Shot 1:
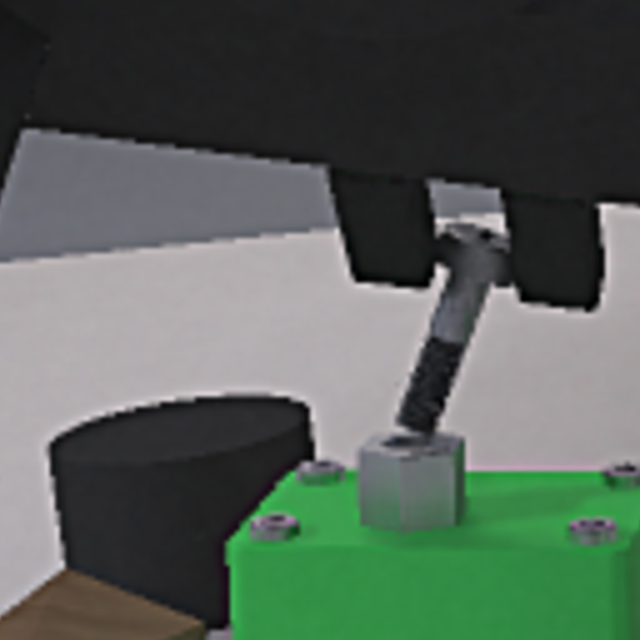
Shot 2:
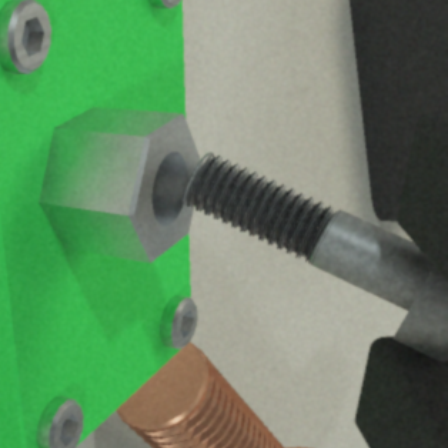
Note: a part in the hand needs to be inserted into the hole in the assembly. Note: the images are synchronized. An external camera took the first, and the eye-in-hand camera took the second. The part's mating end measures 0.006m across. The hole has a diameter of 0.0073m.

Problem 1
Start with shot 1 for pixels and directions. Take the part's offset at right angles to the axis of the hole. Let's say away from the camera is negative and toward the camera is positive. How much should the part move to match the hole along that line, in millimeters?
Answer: +3 mm
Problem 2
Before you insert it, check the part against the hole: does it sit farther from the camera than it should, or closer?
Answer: Farther
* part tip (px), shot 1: (414, 427)
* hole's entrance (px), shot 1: (410, 442)
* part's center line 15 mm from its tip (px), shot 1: (452, 326)
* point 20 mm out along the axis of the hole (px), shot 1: (405, 297)
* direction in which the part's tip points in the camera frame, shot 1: [-0.36, 0.92, 0.12]
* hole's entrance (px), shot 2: (170, 189)
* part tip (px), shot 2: (196, 177)
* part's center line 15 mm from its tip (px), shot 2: (340, 244)
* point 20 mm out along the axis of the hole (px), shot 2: (381, 215)
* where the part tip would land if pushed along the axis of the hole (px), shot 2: (186, 176)
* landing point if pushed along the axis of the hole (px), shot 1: (414, 436)
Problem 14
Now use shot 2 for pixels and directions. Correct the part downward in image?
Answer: Yes
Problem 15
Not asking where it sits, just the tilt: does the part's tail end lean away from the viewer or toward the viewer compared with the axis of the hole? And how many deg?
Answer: 12.3° away
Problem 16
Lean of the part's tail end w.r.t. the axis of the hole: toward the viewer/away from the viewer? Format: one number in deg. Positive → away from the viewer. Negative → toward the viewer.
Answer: 12.3
